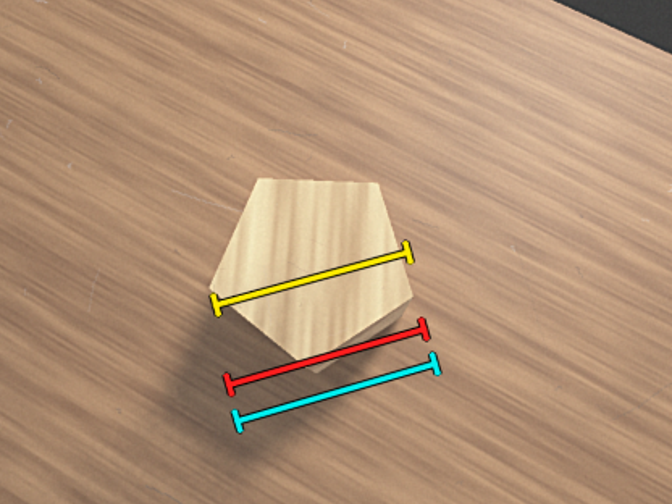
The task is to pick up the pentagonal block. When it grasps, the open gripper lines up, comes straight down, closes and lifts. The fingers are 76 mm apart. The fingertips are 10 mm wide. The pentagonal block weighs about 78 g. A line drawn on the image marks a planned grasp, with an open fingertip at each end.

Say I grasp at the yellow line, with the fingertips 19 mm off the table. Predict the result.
It's held firmly, and lifts cleanly.
